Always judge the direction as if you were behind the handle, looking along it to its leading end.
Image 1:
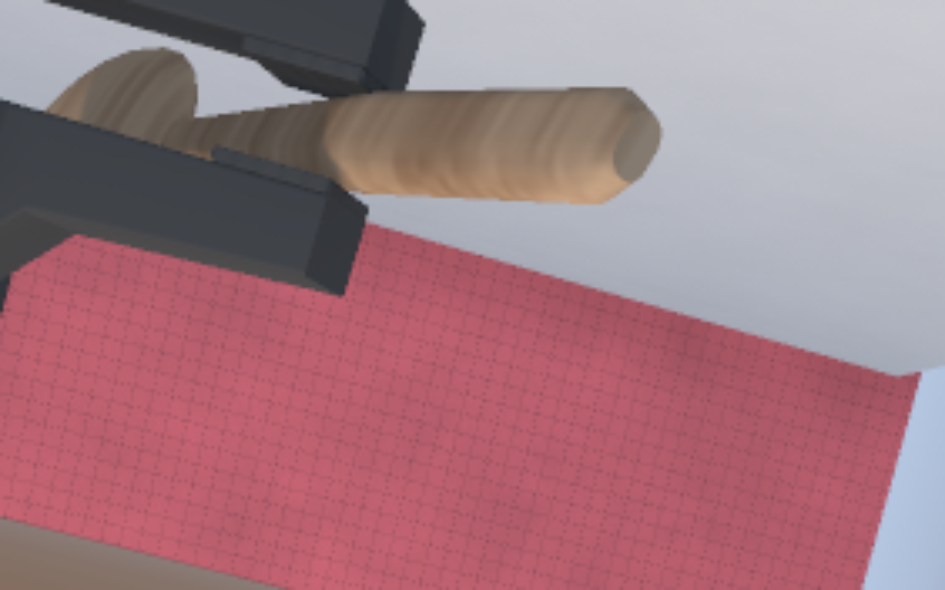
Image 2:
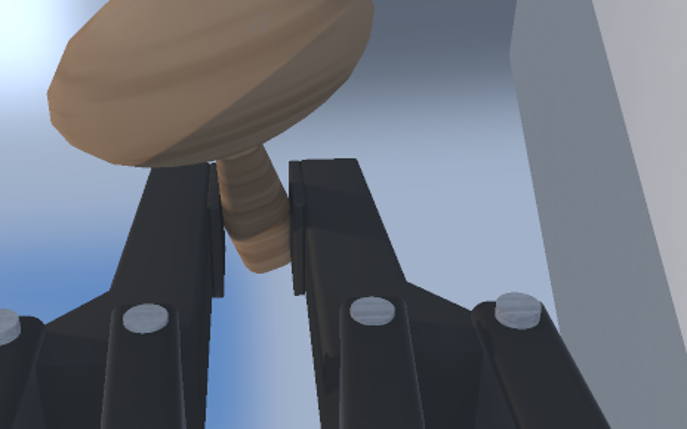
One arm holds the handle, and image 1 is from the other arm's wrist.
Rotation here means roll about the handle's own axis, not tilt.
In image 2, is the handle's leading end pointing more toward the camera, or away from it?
away
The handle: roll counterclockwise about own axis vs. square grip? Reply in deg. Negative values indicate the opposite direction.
18
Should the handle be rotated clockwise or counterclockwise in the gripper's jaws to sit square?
clockwise
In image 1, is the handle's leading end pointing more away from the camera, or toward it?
toward
